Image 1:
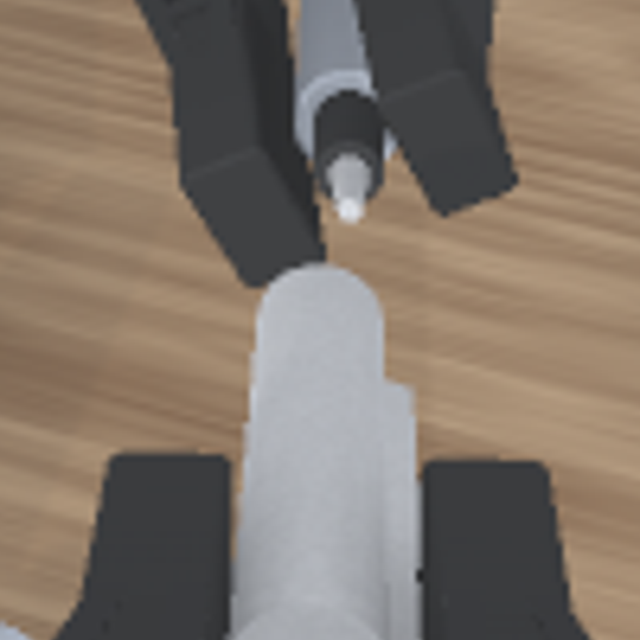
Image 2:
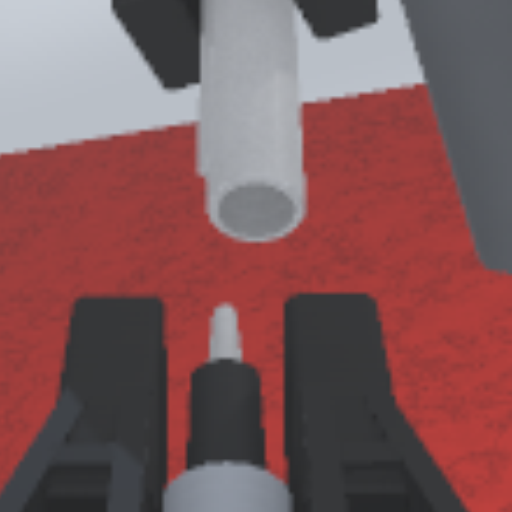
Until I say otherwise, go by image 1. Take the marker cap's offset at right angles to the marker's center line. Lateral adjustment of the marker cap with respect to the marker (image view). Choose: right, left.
Right

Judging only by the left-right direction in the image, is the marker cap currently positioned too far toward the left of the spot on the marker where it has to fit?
Yes

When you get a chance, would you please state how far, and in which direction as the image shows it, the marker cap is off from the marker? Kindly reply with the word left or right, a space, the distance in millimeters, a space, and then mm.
left 2.6 mm

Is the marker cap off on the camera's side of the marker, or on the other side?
the other side

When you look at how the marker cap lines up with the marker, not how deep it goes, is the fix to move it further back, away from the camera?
No

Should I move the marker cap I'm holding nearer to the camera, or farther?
I should move it nearer.
